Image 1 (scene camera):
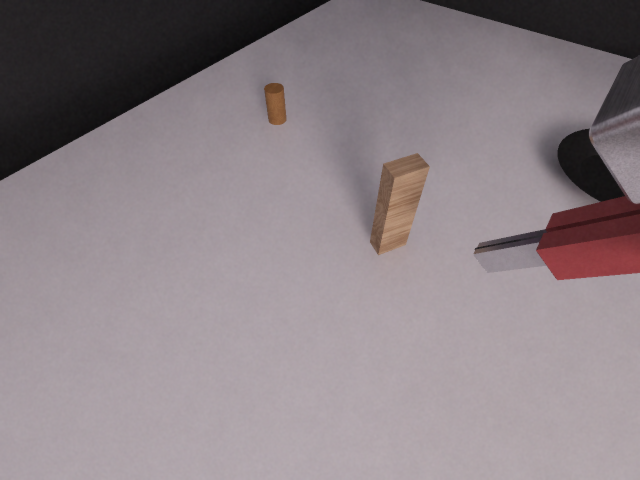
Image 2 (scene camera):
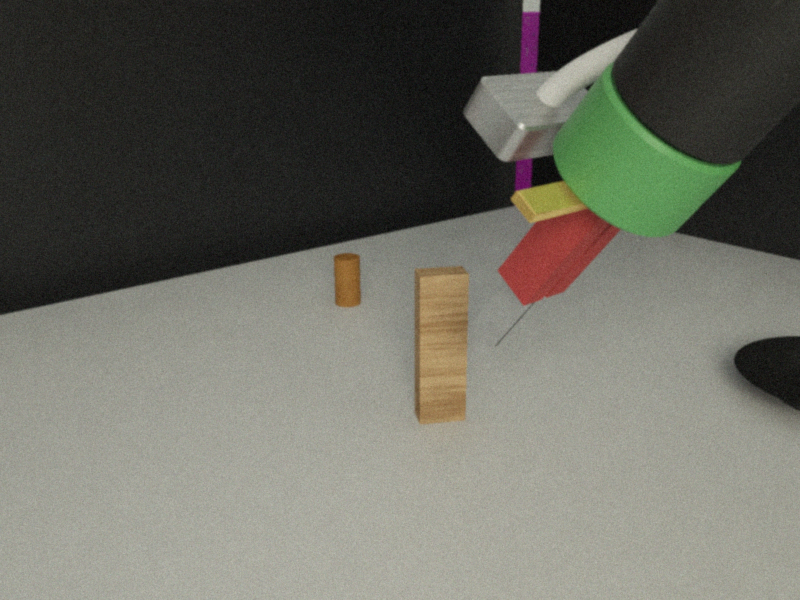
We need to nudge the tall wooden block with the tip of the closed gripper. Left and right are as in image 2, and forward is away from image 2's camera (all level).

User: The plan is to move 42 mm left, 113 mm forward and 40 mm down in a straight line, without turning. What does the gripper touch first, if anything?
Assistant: The tall wooden block
